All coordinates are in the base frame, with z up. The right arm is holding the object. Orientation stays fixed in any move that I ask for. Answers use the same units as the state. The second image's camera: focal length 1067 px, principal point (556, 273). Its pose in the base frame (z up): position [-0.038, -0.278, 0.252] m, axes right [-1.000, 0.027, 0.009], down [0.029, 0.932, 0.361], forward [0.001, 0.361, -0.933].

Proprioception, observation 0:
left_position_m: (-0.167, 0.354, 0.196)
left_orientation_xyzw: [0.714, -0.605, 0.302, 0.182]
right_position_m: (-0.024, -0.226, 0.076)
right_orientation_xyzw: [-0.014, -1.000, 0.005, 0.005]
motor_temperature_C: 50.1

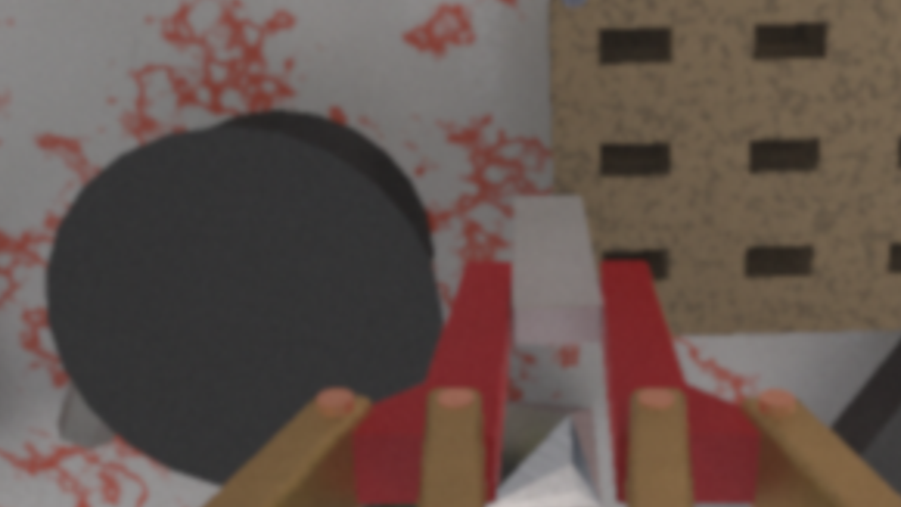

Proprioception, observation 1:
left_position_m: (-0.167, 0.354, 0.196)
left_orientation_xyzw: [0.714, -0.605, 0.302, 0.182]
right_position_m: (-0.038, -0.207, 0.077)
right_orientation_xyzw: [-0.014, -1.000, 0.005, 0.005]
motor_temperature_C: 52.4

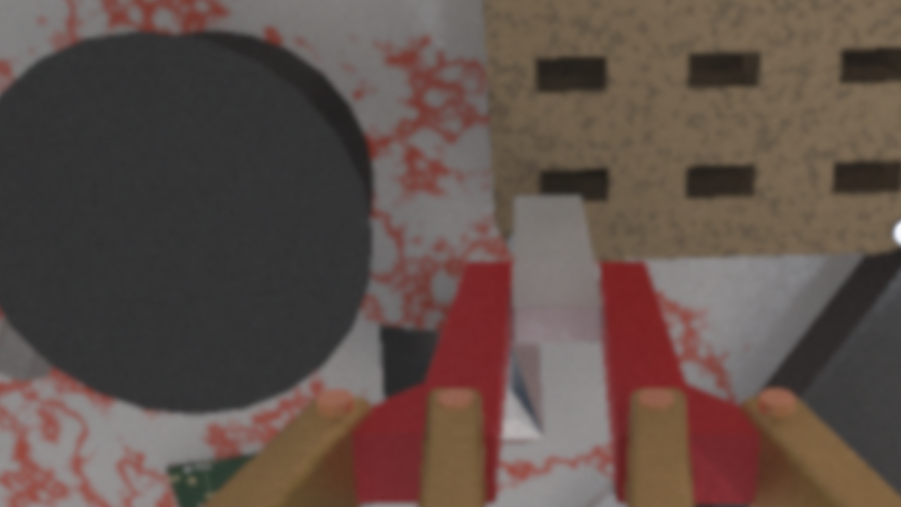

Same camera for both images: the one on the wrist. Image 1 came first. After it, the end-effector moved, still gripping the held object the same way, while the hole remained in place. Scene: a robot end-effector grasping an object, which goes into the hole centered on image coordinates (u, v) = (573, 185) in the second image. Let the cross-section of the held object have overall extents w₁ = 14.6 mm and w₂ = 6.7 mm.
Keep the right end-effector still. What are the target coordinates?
(-0.038, -0.207, 0.077)
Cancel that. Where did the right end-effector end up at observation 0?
(-0.024, -0.226, 0.076)
